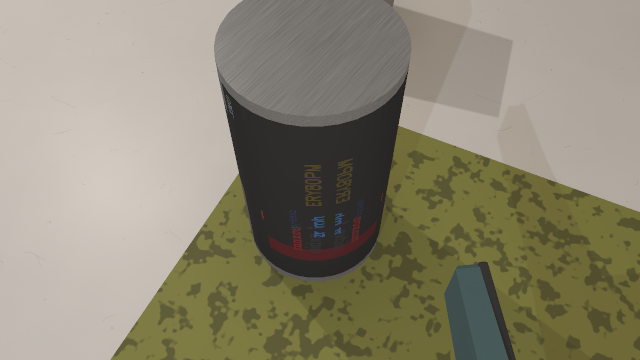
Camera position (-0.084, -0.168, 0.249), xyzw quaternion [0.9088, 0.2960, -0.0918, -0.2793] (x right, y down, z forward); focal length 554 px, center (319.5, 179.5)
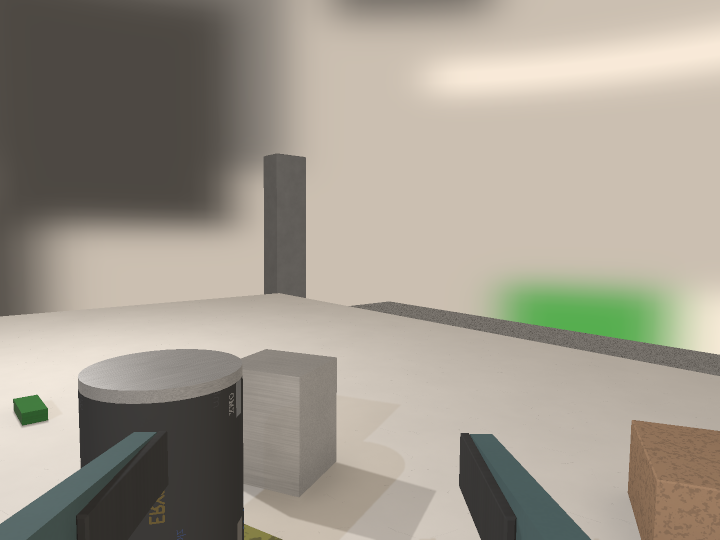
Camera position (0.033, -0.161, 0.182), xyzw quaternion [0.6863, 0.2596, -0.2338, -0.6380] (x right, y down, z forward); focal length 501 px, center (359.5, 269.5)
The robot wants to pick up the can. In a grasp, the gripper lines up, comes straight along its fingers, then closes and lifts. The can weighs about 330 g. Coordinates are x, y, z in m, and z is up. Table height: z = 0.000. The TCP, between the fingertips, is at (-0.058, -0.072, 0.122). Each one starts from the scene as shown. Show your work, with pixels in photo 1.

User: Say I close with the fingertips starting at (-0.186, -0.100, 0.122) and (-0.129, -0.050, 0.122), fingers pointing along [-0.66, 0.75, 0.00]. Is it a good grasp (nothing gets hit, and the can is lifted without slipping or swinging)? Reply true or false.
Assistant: Open fingertips: (182, 103) and (427, 86)
Their height above the table: 0.122 m
Way in: clear.
The fingers overlap it by 0.009 m from their tips.
They meet a corner or a slope.
That's too steep for friction to hold.
Answer: false

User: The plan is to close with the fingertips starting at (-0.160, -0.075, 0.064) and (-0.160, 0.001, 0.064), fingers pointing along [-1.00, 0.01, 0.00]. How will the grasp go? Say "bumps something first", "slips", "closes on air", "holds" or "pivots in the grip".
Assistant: Open fingertips: (304, 192) and (404, 80)
Their height above the table: 0.064 m
Way in: a finger hits the can at (334, 202).
Answer: bumps something first
